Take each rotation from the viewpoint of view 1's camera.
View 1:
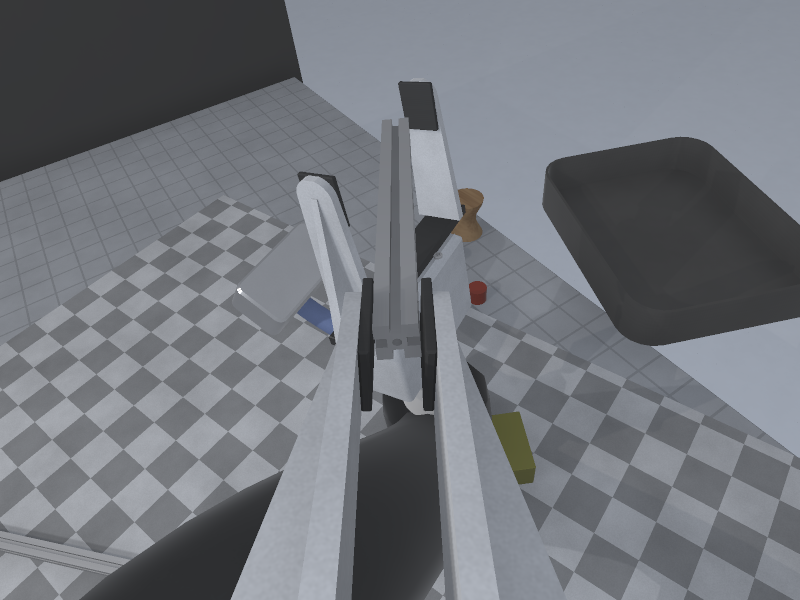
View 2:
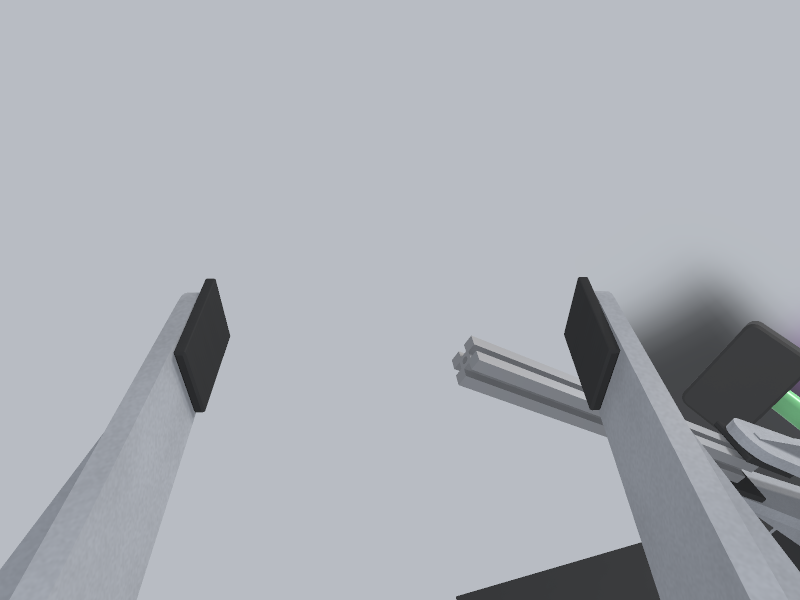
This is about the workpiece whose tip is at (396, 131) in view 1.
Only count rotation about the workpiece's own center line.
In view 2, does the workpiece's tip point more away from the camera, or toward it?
Toward
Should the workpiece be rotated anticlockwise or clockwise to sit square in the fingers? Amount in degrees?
Clockwise, 6 degrees
